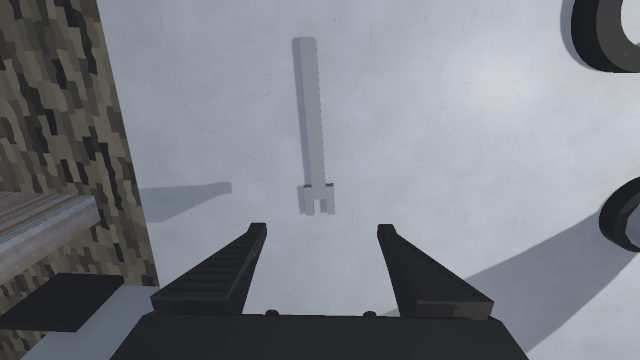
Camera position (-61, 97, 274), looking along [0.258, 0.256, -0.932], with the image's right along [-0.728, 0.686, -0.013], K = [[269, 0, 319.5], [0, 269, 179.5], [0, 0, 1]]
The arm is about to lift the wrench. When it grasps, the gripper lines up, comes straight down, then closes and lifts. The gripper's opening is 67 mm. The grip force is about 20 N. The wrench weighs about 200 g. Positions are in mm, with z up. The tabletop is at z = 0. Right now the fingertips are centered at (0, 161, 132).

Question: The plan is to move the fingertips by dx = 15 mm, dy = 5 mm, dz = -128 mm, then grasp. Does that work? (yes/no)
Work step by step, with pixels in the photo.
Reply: Open fingertips: (284, 176) and (346, 177)
Their height above the table: 4 mm
Way in: clear.
The fingers overlap it by 5 mm from their tips.
Width at the pads: 14 mm
Once gripped, the pads press on it head-on.
Weight: about 200 g
Center of mass: (315, 143), 37 mm horizontally from the middle of where it's gripped
The pads can hold that.
Answer: yes

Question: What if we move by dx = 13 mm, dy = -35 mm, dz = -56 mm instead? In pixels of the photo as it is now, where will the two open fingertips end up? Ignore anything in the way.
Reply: (236, 171) and (321, 172)

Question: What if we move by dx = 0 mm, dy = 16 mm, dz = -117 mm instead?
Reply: (300, 178) and (365, 178)

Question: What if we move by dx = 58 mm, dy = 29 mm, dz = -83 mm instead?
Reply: (264, 237) and (333, 238)

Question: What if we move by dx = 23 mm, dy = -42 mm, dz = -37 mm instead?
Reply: (212, 183) and (305, 184)
